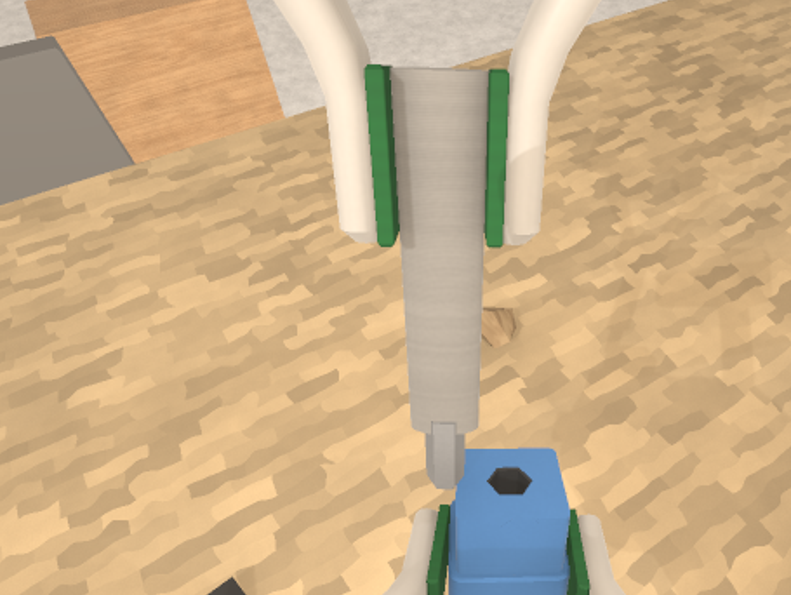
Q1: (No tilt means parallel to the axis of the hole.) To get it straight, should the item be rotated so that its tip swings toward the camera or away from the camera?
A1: Toward the camera
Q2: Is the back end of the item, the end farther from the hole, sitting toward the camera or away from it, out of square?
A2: Toward the camera
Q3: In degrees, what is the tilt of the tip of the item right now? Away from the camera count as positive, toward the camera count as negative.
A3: +3°
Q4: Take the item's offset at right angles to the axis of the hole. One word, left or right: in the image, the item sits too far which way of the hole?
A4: left
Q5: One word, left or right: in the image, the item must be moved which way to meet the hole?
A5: right
